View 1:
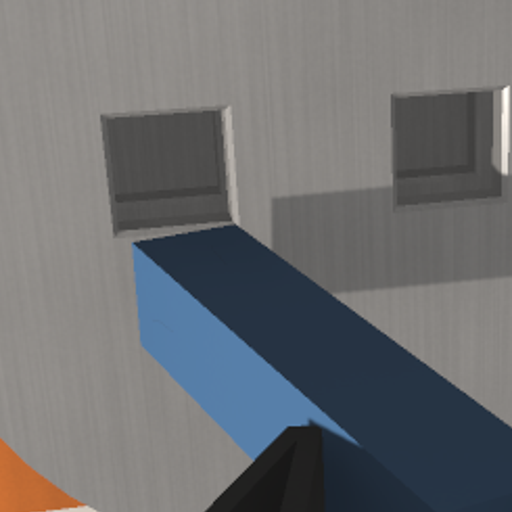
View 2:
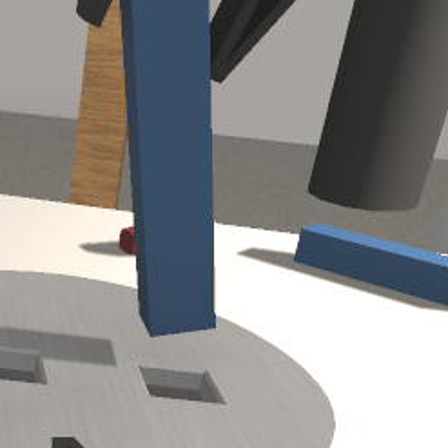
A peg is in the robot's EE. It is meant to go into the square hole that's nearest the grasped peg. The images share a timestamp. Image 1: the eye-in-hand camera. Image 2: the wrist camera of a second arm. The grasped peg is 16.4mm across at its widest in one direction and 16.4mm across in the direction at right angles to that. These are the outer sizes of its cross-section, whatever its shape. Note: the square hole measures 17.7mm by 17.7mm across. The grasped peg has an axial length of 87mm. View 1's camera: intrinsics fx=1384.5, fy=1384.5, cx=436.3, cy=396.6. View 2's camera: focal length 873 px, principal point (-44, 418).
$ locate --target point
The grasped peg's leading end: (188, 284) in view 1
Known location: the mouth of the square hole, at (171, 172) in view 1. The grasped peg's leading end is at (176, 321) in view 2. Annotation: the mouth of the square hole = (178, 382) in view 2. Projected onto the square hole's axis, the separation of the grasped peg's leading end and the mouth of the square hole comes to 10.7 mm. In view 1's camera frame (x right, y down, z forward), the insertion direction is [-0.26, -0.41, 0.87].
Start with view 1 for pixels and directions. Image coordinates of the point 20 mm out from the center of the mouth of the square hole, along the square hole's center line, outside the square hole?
(185, 211)
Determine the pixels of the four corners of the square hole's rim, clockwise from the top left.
(106, 119), (225, 111), (233, 222), (119, 232)
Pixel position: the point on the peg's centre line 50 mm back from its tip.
(341, 418)
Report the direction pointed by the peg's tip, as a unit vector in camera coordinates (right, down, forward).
[-0.52, -0.39, 0.76]
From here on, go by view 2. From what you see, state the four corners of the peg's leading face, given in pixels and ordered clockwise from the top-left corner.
(139, 314), (200, 305), (215, 328), (150, 337)
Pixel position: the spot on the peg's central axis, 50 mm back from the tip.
(167, 124)
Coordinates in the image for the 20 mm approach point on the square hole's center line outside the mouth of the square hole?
(199, 309)
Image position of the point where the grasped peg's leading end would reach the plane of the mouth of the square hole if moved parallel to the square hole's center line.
(166, 357)
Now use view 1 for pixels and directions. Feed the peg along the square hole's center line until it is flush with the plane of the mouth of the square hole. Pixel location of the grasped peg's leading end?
(181, 261)
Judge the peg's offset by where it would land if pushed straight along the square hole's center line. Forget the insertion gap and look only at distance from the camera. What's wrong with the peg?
Too far from the camera.
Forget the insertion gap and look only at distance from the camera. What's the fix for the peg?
Move it toward the camera.
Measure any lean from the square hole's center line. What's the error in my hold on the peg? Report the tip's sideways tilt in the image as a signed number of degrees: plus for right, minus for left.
-15°
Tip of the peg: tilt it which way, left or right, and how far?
15° to the right
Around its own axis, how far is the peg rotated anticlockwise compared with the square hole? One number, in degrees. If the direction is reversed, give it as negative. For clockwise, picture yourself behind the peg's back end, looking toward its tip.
-1
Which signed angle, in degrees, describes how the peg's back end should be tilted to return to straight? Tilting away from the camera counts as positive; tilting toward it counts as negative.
-5°
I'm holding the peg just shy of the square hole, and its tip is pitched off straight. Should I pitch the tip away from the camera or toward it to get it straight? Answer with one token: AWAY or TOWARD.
AWAY
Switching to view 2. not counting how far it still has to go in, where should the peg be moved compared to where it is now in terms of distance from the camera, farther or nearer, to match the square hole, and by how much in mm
nearer, 13.6 mm
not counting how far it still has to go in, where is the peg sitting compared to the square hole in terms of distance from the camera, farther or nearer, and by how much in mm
farther, 13.6 mm
